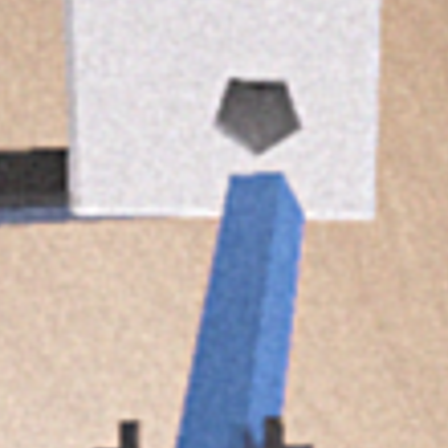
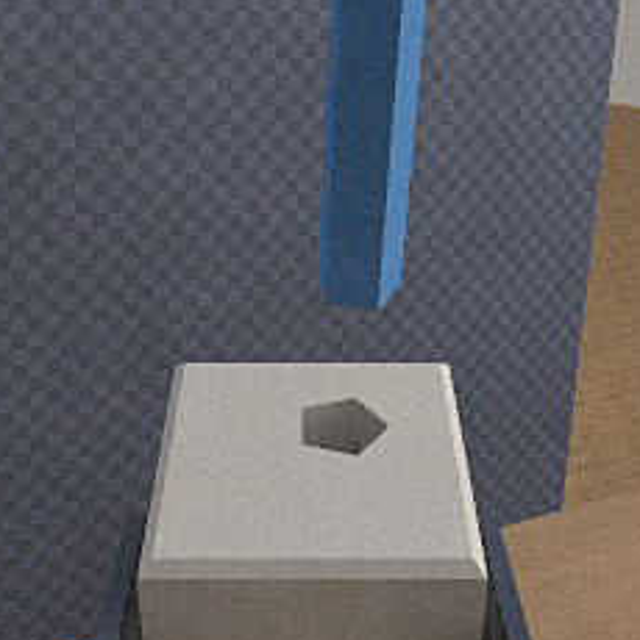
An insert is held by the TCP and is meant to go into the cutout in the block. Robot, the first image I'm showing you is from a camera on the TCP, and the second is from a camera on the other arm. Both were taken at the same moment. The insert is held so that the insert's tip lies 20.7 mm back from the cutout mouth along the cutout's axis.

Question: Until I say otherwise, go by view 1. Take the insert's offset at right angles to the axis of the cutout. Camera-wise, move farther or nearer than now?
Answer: Nearer
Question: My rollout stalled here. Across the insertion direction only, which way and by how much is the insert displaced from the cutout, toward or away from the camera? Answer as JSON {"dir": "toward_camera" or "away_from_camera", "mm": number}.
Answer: {"dir": "away_from_camera", "mm": 2}
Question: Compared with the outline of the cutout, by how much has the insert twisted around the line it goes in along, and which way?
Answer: Anticlockwise, 7°.
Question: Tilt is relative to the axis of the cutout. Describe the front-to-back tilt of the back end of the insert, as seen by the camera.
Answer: Leaning away from the camera
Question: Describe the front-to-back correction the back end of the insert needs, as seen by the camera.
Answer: Leaning toward the camera
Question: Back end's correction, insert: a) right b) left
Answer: a
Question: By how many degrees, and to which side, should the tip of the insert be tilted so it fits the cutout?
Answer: 4° to the left
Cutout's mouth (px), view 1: [256, 114]
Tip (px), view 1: [260, 204]
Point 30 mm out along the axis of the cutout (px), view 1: [252, 231]
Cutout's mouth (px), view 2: [341, 425]
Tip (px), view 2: [356, 286]
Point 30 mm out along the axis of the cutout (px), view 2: [344, 222]
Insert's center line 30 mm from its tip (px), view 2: [372, 60]
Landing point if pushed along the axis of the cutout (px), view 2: [354, 421]
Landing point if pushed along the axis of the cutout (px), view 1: [262, 126]
